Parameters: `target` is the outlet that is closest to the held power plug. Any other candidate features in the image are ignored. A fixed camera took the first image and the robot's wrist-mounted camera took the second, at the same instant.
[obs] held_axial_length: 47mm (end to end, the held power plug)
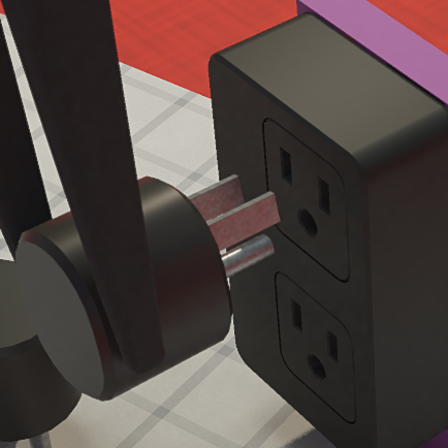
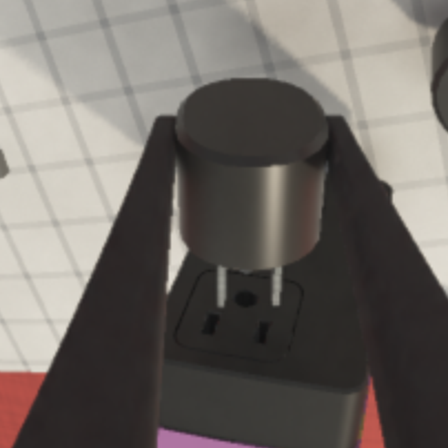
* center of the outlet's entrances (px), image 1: [306, 200]
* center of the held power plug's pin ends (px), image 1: [263, 218]
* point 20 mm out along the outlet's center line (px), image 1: [225, 242]
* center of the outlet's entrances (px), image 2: [240, 313]
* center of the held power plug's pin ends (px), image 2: [247, 283]
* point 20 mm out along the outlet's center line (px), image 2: [242, 250]
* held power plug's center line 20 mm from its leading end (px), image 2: [249, 218]
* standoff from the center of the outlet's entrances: 9.7 mm
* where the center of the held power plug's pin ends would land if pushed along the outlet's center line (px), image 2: [246, 313]
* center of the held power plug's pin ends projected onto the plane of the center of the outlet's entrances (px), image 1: [302, 198]
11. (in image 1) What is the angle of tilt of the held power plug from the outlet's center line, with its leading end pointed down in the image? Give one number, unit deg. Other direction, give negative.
1
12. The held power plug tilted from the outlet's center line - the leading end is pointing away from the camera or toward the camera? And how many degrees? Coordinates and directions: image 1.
1° away
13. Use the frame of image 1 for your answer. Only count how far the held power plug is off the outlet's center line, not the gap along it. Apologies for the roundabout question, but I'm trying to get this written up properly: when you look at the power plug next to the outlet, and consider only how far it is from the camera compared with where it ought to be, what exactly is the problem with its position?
It's too far from the camera
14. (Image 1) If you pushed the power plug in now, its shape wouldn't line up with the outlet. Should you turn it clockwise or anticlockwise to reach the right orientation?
Turn it clockwise.
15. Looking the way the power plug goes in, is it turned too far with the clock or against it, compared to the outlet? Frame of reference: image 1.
Against it
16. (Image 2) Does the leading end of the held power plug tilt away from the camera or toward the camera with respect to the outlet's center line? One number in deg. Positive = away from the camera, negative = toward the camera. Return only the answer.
1
